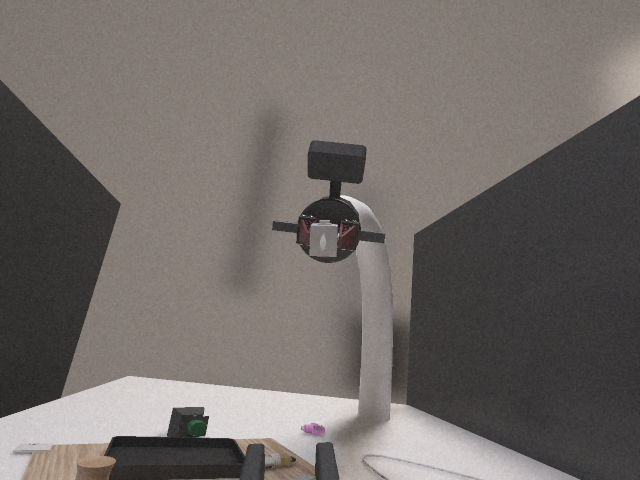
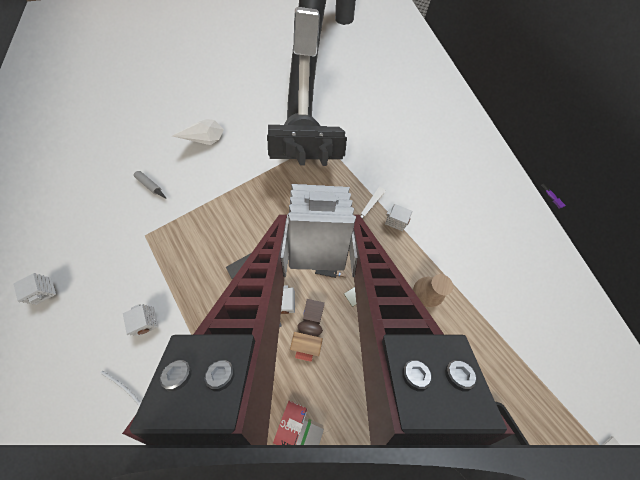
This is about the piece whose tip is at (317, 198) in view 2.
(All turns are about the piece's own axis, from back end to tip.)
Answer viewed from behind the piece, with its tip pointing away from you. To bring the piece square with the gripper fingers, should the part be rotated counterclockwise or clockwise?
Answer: counterclockwise
